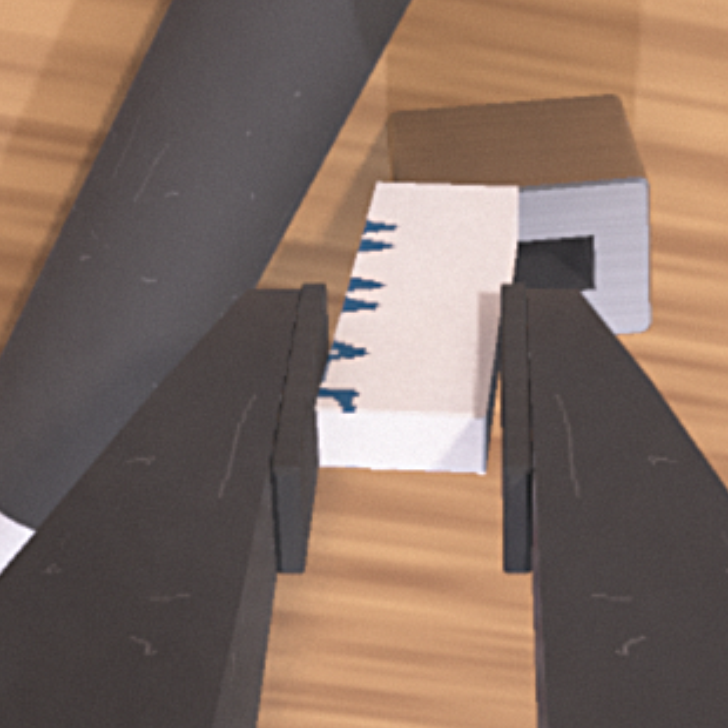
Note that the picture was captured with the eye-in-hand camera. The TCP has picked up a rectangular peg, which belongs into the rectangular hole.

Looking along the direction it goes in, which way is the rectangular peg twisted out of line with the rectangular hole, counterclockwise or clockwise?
It's twisted 3.1° clockwise out of line.
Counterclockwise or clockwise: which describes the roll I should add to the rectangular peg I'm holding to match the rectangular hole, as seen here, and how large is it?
Counterclockwise, 3.1°.
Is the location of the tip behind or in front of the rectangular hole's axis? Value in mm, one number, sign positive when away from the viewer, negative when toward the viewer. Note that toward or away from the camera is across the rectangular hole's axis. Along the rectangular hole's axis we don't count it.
-9.7
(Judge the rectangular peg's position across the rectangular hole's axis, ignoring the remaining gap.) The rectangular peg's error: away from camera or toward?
Toward the camera.
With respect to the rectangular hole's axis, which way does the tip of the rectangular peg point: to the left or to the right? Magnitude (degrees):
8.6° right
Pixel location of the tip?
(447, 209)
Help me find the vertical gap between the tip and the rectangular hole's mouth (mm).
4.4
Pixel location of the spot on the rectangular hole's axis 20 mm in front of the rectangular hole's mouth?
(545, 373)
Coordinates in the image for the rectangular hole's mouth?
(525, 268)
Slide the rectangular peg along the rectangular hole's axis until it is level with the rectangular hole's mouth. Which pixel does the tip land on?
(445, 189)
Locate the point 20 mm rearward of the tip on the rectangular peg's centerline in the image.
(425, 319)
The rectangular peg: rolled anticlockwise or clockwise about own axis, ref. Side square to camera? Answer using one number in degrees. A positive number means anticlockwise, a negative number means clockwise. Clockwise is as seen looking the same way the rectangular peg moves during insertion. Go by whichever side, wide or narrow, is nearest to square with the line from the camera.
10.8
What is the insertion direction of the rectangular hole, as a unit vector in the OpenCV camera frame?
[-0.07, -0.50, 0.86]
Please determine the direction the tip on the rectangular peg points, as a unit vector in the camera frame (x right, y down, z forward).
[0.08, -0.52, 0.85]
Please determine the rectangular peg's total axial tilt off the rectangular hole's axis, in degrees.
8.6
